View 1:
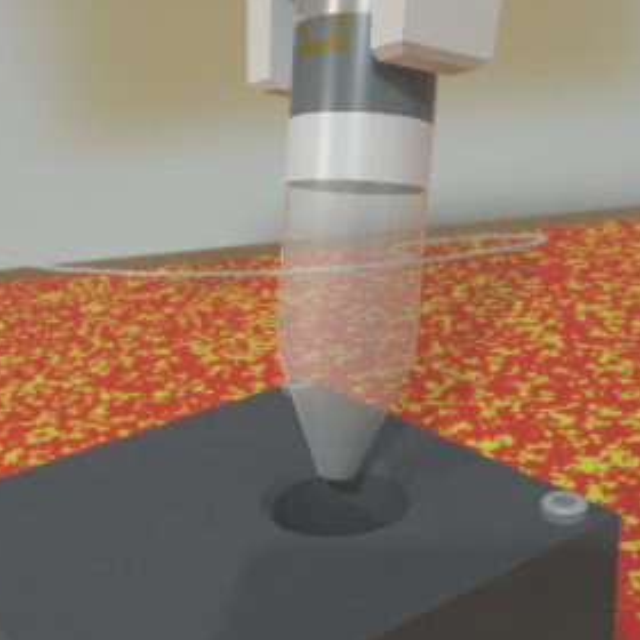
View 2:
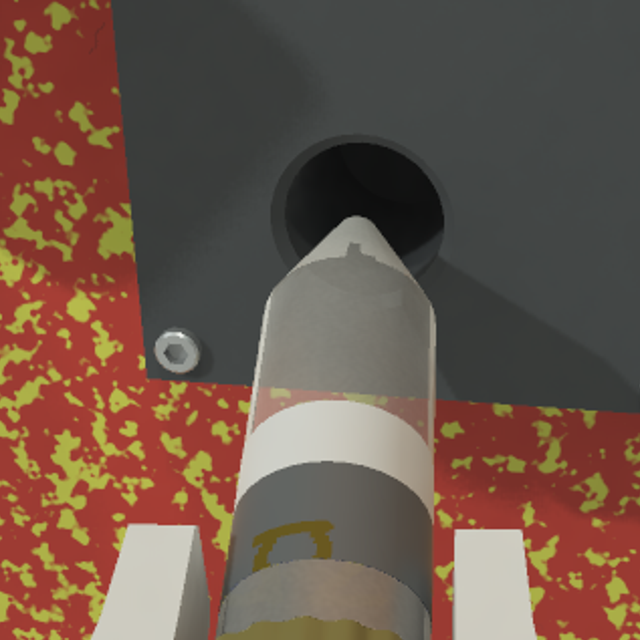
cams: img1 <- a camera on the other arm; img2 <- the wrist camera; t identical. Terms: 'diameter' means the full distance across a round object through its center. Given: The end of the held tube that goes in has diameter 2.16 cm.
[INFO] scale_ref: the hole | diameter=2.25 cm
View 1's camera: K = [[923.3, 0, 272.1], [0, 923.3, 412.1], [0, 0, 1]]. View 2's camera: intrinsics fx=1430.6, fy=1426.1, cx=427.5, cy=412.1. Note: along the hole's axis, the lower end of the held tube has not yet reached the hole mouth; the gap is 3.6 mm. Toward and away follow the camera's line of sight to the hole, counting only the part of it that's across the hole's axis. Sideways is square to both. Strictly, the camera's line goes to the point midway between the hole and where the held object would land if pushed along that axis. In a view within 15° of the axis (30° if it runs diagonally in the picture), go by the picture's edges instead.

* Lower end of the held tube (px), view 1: [336, 475]
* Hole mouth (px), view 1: [339, 495]
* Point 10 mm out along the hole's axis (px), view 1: [334, 438]
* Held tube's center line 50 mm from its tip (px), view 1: [359, 151]
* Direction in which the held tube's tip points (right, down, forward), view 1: [-0.06, 0.99, 0.15]
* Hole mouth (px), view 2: [361, 224]
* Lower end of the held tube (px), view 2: [357, 232]
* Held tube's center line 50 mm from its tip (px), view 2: [335, 504]
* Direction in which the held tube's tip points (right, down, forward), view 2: [0.01, -0.69, 0.72]
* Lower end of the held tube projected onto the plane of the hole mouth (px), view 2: [362, 223]
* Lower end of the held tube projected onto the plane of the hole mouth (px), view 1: [338, 495]
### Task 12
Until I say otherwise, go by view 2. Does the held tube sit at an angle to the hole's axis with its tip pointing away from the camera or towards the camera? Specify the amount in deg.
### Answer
Towards, 11.0°
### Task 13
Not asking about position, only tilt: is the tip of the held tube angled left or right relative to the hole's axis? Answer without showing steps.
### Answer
Left
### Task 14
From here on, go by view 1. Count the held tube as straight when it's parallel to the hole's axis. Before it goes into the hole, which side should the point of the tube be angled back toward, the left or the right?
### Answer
It should be angled back toward the right.
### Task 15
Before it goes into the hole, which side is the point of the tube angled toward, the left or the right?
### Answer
It's angled toward the left.
